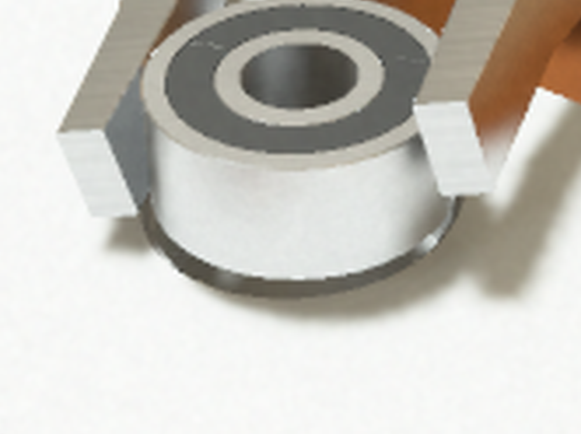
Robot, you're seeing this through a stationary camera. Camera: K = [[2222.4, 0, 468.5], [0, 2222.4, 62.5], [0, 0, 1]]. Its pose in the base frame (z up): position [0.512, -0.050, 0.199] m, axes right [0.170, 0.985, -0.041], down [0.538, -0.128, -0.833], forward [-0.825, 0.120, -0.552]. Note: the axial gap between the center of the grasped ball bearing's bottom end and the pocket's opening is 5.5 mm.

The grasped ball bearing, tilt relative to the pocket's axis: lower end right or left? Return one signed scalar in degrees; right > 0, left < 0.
-2

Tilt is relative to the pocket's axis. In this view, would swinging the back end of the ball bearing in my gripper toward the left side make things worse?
No

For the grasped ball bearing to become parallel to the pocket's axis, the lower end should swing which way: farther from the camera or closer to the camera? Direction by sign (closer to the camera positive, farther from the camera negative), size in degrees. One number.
0

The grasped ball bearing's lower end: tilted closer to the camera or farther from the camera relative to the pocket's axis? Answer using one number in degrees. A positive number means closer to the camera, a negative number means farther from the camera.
0

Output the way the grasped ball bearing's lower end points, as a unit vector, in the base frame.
[-0.01, -0.04, -1.00]

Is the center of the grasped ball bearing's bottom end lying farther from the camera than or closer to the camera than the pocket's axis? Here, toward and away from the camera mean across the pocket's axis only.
Closer

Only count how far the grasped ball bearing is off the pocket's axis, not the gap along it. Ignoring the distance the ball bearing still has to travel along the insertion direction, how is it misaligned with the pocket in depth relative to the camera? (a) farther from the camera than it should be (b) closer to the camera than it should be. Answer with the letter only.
b

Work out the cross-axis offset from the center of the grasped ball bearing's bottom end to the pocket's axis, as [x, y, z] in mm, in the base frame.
[-4.7, -0.1, 0.0]

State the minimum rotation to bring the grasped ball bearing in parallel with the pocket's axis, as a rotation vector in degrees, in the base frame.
[2, 0, 0]

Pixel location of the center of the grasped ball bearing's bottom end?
x=304, y=182

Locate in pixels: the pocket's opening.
x=302, y=195

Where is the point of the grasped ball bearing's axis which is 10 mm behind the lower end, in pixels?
x=301, y=117

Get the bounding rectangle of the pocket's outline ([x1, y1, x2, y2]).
[151, 109, 454, 292]

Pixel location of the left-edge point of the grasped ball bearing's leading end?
x=150, y=193

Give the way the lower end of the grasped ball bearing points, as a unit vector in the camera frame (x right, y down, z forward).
[0.00, 0.83, 0.55]

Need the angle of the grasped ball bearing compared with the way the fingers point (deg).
87

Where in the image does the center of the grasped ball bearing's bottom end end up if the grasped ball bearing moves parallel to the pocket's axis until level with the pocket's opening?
x=308, y=216

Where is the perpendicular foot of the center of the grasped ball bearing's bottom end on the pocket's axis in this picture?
x=299, y=161
